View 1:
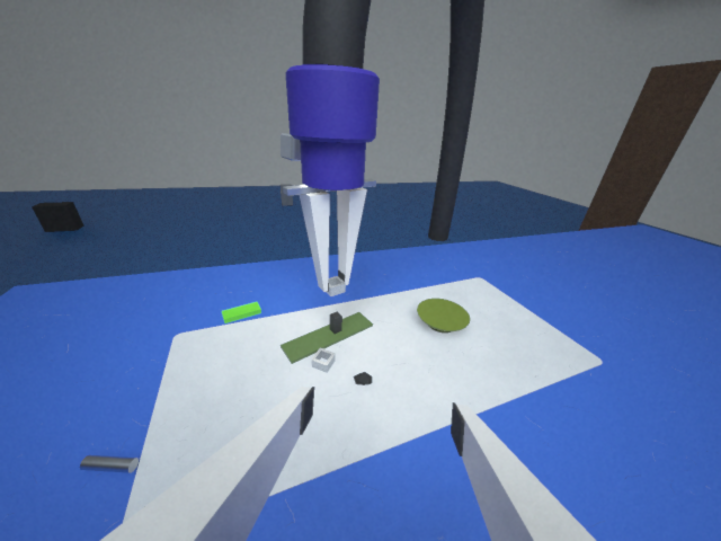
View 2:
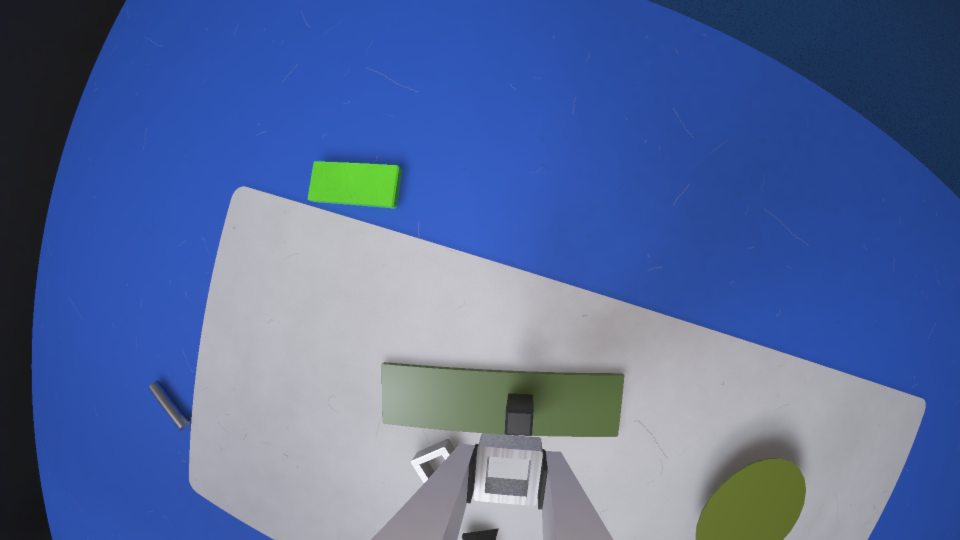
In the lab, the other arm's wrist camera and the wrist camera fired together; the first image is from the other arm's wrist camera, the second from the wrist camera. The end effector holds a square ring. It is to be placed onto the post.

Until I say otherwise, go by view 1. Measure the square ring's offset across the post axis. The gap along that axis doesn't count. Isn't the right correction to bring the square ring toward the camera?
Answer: No

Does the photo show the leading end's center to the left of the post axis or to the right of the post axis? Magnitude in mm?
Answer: Left, 2.0 mm

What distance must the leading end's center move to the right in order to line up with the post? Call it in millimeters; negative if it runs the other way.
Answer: 2.0

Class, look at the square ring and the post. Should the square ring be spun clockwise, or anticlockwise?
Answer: anticlockwise

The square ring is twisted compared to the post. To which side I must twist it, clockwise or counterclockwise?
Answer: Counterclockwise

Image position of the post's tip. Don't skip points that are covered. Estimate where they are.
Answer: [335, 314]

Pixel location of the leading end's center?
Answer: [334, 290]

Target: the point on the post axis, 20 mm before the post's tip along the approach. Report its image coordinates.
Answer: [335, 300]

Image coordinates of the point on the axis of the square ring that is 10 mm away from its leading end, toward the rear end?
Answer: [334, 282]

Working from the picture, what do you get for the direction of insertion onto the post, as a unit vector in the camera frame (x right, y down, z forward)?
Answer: [-0.05, 0.87, 0.48]

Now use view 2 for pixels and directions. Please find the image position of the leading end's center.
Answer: [509, 461]

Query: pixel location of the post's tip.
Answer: [519, 423]

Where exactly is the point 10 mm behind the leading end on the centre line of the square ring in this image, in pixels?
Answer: [507, 475]

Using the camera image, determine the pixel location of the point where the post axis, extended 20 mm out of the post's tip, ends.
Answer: [518, 442]

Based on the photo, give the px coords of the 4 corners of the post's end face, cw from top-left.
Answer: [508, 412], [530, 413], [529, 434], [507, 433]

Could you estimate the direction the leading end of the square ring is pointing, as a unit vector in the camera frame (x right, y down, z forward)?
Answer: [0.11, 0.01, 0.99]

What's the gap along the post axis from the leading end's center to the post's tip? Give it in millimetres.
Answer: 35.6 mm

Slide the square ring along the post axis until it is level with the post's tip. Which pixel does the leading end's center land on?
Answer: [512, 424]

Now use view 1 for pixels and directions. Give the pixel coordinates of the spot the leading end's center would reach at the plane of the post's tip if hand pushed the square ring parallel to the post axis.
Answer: [334, 315]
